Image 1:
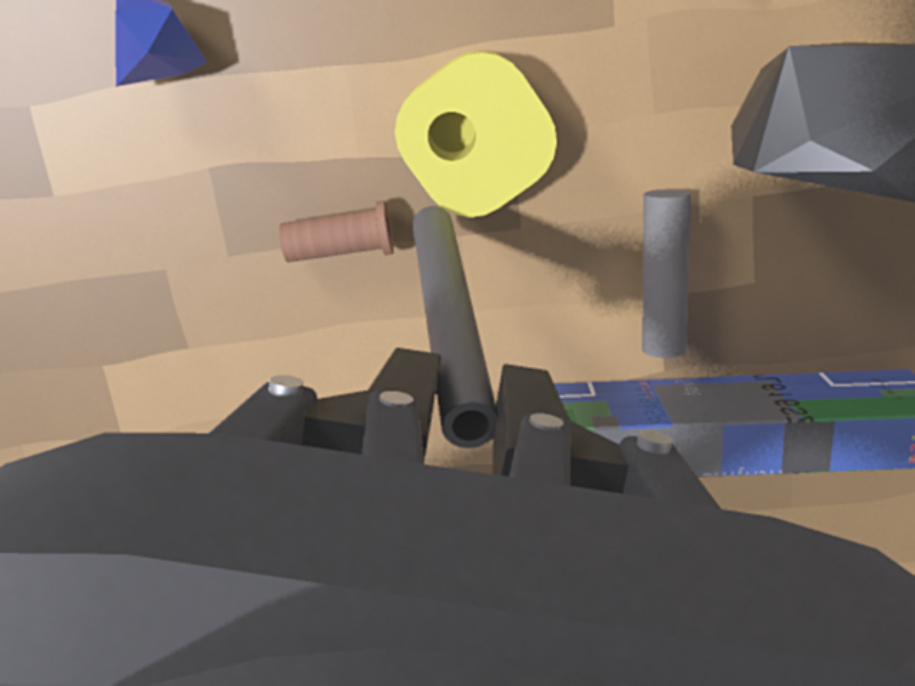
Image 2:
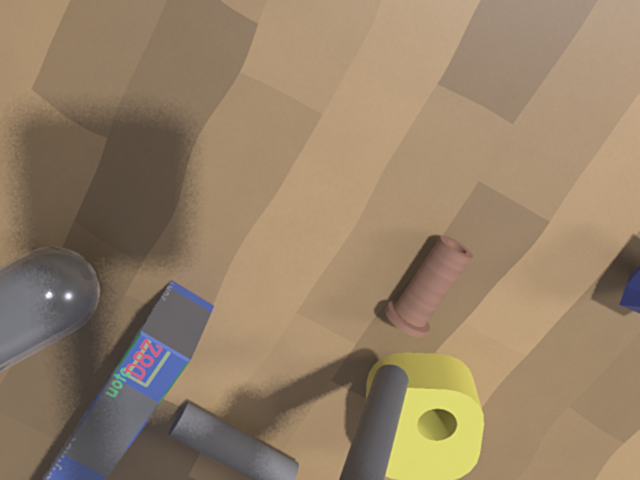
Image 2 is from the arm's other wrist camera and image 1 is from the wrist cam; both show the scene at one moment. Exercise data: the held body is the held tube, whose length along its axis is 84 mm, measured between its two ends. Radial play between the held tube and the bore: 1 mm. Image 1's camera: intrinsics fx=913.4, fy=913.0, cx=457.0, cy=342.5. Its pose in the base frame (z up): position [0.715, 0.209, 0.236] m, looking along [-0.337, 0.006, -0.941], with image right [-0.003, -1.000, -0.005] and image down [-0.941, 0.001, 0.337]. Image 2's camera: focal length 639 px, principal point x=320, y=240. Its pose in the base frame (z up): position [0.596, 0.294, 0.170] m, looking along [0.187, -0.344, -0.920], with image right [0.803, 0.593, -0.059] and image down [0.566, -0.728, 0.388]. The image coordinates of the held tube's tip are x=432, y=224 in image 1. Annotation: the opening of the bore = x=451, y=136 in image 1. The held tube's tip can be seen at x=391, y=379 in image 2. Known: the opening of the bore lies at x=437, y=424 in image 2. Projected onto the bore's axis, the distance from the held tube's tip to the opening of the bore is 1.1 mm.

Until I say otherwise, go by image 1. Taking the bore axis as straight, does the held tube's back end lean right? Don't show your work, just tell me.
yes
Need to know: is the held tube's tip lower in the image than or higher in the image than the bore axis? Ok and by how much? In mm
lower, 21 mm
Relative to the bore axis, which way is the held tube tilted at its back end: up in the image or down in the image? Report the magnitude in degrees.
down, 10°
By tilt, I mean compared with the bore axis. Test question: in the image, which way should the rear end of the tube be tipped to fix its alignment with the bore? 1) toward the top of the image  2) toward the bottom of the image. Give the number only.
1
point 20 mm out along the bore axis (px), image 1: x=450, y=148
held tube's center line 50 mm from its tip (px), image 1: x=451, y=324
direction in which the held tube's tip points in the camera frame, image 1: [-0.10, -0.50, 0.86]
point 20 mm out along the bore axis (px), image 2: x=445, y=475
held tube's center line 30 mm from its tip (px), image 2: x=371, y=448
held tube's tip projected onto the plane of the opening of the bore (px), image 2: x=391, y=376
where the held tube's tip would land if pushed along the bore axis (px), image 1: x=432, y=223
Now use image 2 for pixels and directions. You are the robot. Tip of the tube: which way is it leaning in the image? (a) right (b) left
a
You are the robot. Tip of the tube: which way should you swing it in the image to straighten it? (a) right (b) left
b
